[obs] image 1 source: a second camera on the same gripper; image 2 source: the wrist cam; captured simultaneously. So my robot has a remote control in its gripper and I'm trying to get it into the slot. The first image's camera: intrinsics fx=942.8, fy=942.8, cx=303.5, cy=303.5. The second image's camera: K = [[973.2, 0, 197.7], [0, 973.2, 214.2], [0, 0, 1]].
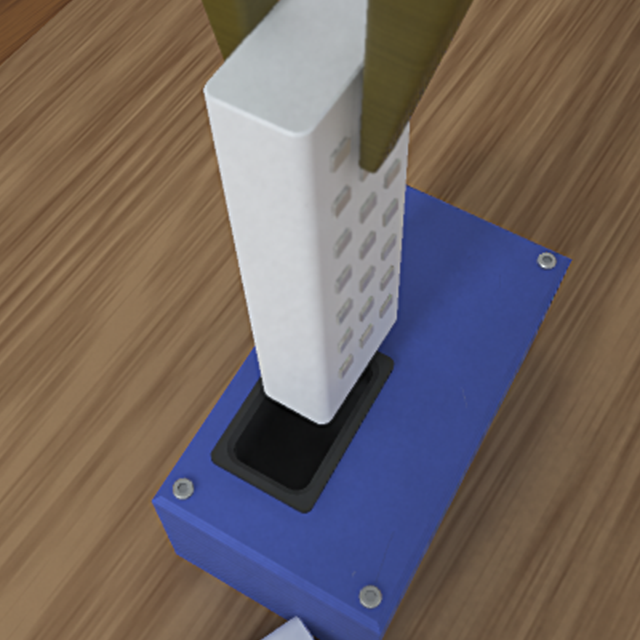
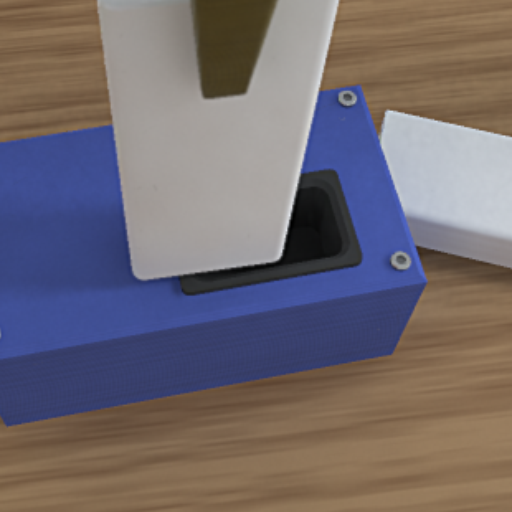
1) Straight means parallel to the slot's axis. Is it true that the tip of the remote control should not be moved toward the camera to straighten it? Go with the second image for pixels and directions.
No
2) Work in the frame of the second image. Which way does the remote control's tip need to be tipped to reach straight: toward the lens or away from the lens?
Toward the lens, by 3°.
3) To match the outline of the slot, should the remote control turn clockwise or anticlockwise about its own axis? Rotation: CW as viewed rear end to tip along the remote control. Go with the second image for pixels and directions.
anticlockwise
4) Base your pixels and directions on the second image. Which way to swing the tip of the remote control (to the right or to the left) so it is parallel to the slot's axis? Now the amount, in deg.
1 deg right
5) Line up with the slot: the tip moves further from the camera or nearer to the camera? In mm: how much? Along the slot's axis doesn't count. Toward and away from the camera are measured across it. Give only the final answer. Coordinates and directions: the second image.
5 mm further
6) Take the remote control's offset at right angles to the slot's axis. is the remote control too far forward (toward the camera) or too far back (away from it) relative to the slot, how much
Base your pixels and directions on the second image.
too far forward, 5 mm
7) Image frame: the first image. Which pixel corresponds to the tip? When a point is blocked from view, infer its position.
(331, 352)
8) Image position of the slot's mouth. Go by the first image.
(304, 407)
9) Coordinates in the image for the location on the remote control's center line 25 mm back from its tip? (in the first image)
(328, 299)
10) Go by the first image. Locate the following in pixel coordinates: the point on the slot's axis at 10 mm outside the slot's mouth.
(304, 390)
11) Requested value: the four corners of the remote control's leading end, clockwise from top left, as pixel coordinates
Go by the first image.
(337, 284), (398, 314), (325, 426), (262, 391)
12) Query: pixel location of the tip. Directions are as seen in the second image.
(203, 236)
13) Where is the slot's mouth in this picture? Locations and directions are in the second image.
(262, 228)
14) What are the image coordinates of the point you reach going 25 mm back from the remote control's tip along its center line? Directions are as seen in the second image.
(205, 188)
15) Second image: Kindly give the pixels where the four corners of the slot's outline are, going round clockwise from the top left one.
(179, 206), (326, 181), (347, 251), (194, 278)
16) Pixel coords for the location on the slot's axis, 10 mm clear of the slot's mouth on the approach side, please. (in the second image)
(264, 208)
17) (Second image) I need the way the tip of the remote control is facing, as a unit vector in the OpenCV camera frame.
[-0.01, 0.43, 0.90]
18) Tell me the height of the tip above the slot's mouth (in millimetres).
3
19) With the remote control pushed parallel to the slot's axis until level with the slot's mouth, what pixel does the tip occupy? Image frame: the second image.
(203, 242)
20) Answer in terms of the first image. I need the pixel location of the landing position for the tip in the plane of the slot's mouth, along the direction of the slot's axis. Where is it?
(331, 357)
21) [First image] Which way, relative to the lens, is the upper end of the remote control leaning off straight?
Away from the lens
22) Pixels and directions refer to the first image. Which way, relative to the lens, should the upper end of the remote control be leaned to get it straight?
Toward the lens
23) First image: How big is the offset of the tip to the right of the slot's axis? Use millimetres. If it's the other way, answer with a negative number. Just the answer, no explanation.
6
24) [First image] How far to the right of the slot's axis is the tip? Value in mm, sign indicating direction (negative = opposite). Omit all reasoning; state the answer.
6
